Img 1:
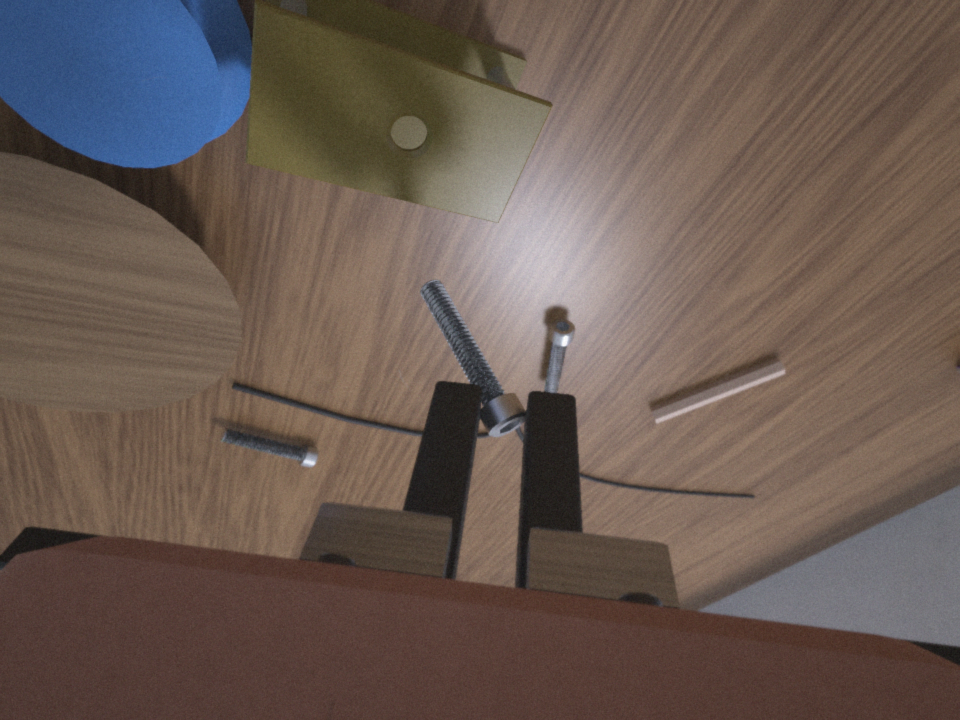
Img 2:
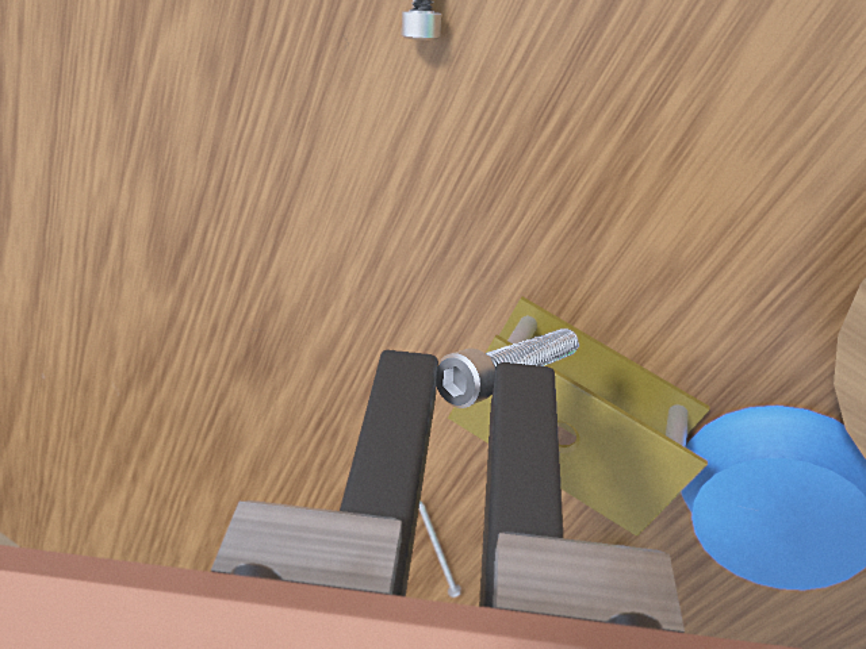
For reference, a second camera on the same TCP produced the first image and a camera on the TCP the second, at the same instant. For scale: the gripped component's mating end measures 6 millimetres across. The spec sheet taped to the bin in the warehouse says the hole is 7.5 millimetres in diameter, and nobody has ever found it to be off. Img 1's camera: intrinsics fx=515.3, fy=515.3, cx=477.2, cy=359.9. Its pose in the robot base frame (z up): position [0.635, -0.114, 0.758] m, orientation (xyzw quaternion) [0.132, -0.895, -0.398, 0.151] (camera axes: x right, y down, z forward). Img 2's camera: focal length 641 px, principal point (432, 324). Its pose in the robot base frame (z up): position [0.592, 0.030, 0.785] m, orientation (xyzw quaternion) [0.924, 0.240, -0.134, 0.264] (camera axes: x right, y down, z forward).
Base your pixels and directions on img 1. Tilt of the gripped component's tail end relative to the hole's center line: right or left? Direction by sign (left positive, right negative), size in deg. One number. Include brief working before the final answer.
Tip at (430, 287)
30 mm back along its center line: (487, 388)
If it were straight, that would be at (446, 383)
The difference has a component of 41.4 px right
At about 4.71 px/mm, that's 41.4 / 4.71 = 8.8 mm
Its tail end leans asin(8.8 / 30) = 17° that way, so its tip points left
So: -17

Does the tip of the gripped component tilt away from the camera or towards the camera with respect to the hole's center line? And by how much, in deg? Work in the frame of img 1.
14° towards

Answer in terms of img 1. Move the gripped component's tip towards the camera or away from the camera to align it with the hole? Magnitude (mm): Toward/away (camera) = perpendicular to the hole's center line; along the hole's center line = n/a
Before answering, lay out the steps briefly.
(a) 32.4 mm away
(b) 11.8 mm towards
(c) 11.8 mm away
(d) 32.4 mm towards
Img 1: tip at (430, 287), hole at (409, 136)
Img 2: tip at (566, 342), hole at (560, 437)
Let g be the gap along the axis, d the offset away from img 1's camera, and s the offset to the right in img 1
s ≈ -0.9 mm
In img 1 it looks 33.7 mm out along the axis: 0.44 g + 0.9 d + 0.01 s = 33.7
In img 2 it looks -19.3 mm out along the axis: 0.6 g - 0.78 d + 0.16 s = -19.3
Solving: g = 10.2 mm, d = 32.4 mm
So: d
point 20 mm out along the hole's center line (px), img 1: (418, 188)
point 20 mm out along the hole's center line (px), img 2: (541, 487)
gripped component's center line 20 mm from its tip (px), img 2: (517, 359)
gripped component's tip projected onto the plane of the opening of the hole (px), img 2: (575, 321)
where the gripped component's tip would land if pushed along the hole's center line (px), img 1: (426, 260)
